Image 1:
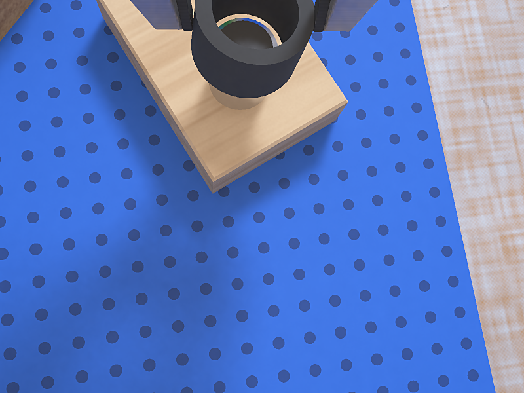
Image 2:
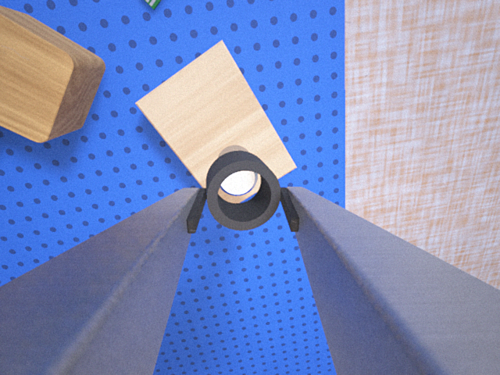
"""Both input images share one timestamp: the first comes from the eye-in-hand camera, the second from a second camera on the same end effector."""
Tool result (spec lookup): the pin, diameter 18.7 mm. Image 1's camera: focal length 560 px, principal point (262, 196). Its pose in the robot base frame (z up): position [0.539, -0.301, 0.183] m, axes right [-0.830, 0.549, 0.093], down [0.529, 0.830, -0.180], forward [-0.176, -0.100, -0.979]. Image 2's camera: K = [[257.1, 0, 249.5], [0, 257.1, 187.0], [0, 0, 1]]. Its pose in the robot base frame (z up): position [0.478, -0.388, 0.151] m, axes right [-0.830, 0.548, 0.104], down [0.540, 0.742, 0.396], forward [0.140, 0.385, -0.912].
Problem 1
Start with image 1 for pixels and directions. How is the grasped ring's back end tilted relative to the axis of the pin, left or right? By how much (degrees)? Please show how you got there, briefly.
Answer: Leading end at (244, 48)
10 mm back along its center line: (250, 28)
If it were straight, that would be at (247, 30)
The difference has a component of 2.8 px right
At about 4.11 px/mm, that's 2.8 / 4.11 = 0.7 mm
Its back end leans asin(0.7 / 10) = 4° that way, so its leading end points left
=> right, 4°
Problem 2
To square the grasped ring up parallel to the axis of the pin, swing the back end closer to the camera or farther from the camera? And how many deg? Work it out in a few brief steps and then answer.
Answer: Leading end at (244, 48)
10 mm back along its center line: (250, 28)
If it were straight, that would be at (247, 30)
The difference has a component of 2.8 px farther from the camera
At about 3.8 px/mm, that's 2.8 / 3.8 = 0.7 mm
Its back end leans asin(0.7 / 10) = 4° that way, so its leading end points closer to the camera
=> closer, 4°
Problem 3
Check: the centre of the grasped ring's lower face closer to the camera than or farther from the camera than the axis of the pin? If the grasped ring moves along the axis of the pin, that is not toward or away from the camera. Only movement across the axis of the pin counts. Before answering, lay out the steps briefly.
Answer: Image 1: leading end at (244, 48), pin at (244, 47)
Image 2: leading end at (238, 181), pin at (237, 178)
Let g be the gap along the axis, d the offset away from image 1's camera, and s the offset to the right in image 1
s ≈ 0.3 mm
In image 1 it looks -0.3 mm out along the axis: 0.43 g + 0.9 d = -0.3
In image 2 it looks 1.6 mm out along the axis: 0.37 g - 0.9 d + 0.24 s = 1.6
Solving: g = 1.5 mm, d = -1.1 mm
=> closer
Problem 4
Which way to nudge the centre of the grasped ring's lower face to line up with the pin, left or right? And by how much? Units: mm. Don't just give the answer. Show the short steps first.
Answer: Leading end at (244, 48), pin at (244, 47)
Gap along the axis ≈ 1.5 mm
Pushed straight on, it lands at (244, 51)
Its miss has a component of 1.0 px right
Scale that way ≈ 3.8 px/mm
Offset = 1.0 / 3.8 = 0.3 mm
=> left, 0.3 mm
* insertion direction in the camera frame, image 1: [-0.09, 0.18, 0.98]
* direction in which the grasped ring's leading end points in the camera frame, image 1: [-0.17, 0.24, 0.96]
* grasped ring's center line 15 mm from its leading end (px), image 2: (243, 194)
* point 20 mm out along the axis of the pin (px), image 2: (240, 197)
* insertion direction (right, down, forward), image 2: [-0.10, -0.40, 0.91]
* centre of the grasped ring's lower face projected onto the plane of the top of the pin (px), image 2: (237, 180)
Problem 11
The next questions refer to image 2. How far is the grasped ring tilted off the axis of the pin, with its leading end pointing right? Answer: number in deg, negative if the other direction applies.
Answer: -5
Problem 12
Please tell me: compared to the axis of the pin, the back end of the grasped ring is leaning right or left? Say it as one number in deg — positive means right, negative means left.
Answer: 5
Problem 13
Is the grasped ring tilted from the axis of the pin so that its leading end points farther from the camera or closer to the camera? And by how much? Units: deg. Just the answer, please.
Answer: farther, 3°
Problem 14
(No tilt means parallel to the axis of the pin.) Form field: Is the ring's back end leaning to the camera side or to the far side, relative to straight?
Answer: The back end leans 3° to the camera side.
